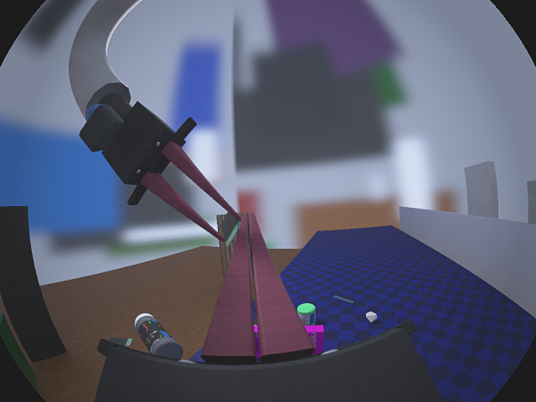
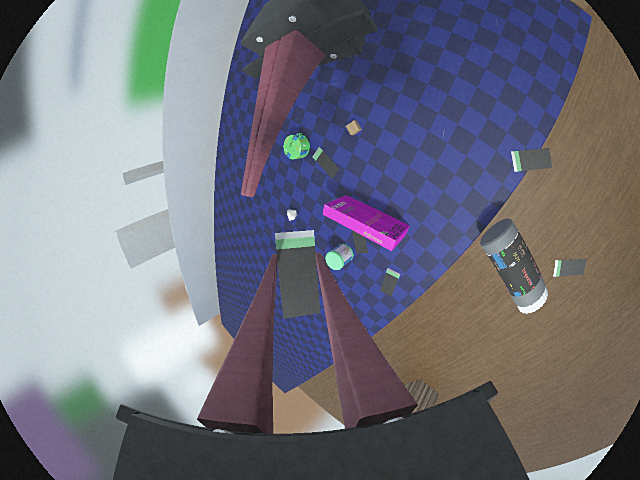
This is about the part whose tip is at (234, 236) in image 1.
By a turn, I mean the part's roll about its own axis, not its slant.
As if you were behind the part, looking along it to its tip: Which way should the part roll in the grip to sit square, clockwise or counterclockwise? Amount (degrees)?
9.9° counterclockwise

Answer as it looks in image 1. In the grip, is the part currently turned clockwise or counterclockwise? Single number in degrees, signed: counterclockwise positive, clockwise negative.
9.9
